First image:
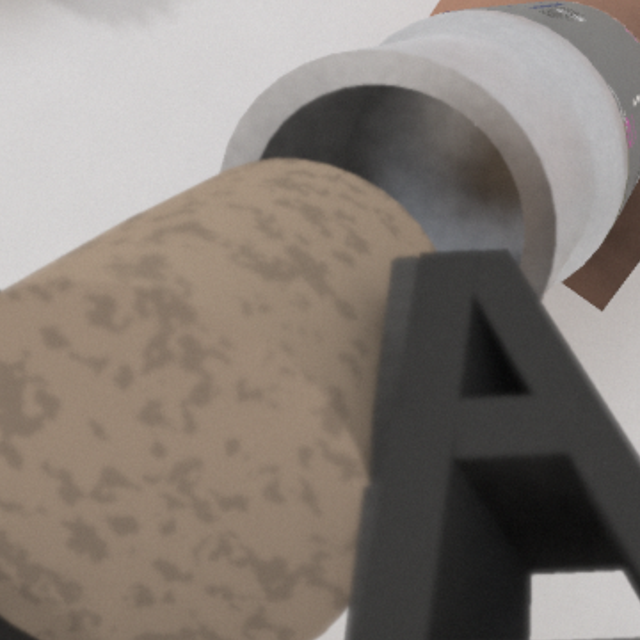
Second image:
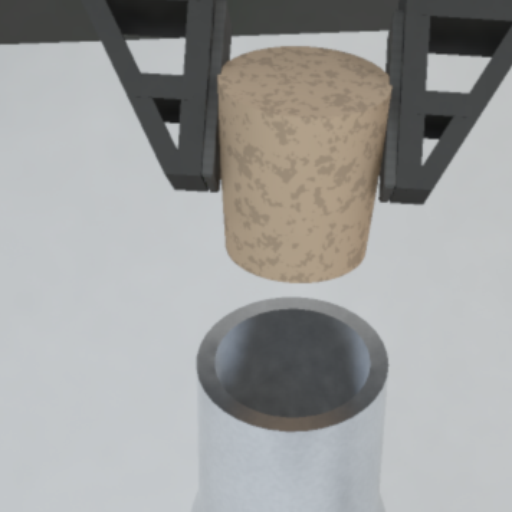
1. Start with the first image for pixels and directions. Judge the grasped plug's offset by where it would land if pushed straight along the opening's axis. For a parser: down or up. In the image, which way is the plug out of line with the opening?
down
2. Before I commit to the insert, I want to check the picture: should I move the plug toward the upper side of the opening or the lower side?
Move it toward the upper side in the picture.
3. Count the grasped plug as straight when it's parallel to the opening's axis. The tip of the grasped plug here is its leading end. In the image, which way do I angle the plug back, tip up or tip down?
Tip down
